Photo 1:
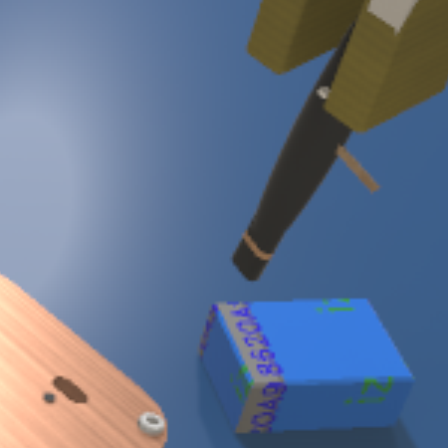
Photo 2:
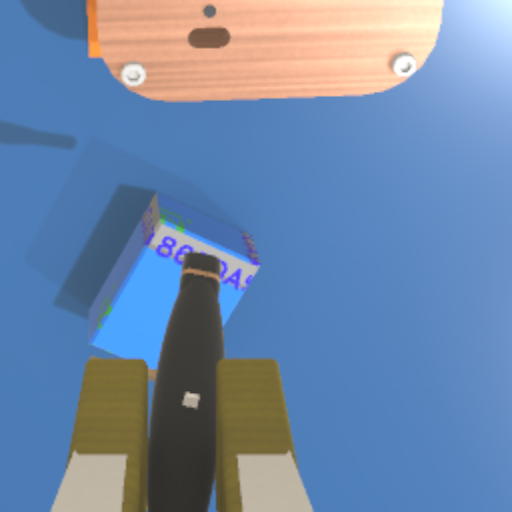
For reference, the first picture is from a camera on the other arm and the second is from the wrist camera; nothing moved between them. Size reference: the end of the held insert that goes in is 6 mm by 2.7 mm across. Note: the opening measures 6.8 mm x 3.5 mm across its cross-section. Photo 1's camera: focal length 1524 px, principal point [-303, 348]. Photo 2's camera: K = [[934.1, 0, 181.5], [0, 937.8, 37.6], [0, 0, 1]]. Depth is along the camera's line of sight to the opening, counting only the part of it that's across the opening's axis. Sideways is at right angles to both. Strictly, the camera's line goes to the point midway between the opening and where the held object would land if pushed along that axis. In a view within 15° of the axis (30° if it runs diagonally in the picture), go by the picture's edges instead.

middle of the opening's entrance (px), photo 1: [69, 390]
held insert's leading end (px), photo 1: [245, 268]
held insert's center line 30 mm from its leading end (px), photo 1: [321, 129]
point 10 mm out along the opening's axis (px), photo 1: [86, 341]
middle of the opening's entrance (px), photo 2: [209, 37]
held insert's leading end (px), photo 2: [202, 260]
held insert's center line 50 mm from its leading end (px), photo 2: [177, 501]
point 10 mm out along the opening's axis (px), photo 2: [216, 63]
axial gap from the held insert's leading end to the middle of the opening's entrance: 16 mm
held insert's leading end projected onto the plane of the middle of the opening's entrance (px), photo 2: [192, 203]
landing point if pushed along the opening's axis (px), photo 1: [212, 346]

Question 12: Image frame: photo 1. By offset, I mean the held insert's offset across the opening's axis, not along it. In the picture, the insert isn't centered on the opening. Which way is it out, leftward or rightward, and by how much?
Rightward, 18 mm

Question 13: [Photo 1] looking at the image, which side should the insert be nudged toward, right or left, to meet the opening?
left

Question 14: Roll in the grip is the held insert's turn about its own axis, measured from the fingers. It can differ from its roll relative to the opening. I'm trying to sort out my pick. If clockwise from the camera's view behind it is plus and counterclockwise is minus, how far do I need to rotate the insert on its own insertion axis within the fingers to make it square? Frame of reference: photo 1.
-11°

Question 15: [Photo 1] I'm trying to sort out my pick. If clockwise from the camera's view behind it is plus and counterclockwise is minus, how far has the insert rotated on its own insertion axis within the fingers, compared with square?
11°

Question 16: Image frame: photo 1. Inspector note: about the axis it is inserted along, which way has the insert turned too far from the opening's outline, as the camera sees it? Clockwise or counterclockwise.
clockwise

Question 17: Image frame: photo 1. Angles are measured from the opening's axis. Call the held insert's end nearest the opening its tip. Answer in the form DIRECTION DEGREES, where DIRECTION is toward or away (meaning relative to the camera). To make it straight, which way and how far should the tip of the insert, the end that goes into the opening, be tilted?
toward 11

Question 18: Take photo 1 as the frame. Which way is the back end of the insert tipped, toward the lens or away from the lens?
Toward the lens

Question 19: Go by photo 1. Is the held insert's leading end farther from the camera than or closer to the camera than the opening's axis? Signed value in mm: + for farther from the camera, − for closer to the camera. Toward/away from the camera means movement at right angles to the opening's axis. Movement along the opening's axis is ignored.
25

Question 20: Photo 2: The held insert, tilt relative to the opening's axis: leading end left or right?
right

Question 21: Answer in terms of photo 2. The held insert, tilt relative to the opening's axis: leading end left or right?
right
